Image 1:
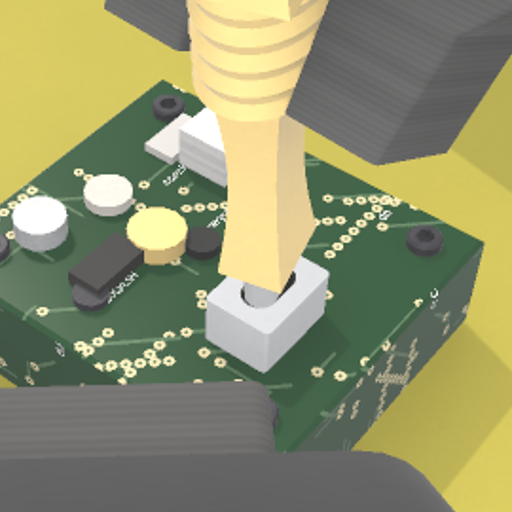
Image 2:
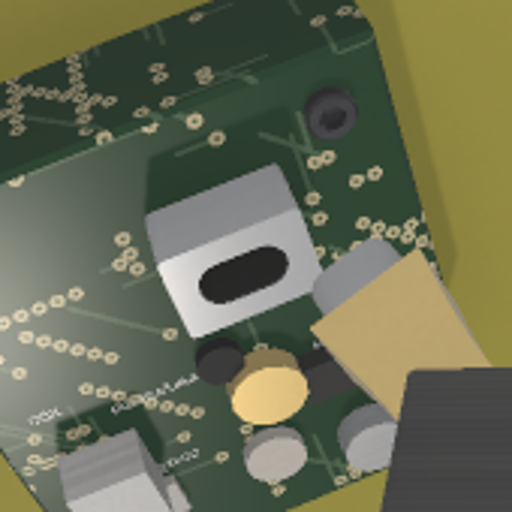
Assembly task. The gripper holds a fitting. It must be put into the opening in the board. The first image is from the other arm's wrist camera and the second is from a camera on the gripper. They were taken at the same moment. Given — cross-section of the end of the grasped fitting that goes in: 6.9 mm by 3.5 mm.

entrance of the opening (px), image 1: [268, 285]
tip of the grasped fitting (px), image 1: [267, 283]
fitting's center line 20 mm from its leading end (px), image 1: [266, 149]
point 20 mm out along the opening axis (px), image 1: [280, 151]
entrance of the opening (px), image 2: [243, 275]
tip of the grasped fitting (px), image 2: [351, 271]
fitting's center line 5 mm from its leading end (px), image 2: [380, 310]
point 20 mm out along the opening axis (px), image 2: [314, 450]
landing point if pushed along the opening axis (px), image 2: [314, 197]
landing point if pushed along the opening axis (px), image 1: [262, 344]
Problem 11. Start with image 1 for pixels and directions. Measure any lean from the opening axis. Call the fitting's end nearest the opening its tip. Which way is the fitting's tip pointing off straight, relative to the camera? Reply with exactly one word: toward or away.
away
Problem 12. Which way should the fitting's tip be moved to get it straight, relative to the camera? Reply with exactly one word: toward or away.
toward
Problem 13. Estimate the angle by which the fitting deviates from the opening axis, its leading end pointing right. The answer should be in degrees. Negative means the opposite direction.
4
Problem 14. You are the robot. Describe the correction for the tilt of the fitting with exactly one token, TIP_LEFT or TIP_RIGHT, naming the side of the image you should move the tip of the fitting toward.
TIP_LEFT
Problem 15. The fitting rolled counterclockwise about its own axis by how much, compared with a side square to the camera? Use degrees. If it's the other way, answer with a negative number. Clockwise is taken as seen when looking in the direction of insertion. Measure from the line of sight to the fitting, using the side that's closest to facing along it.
-24
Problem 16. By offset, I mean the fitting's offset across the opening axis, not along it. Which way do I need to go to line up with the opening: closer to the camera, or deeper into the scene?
Deeper into the scene.
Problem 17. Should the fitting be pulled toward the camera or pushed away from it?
pushed
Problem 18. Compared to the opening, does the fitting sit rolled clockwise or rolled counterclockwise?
counterclockwise
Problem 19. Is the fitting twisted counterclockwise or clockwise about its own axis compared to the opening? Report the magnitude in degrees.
counterclockwise, 13°
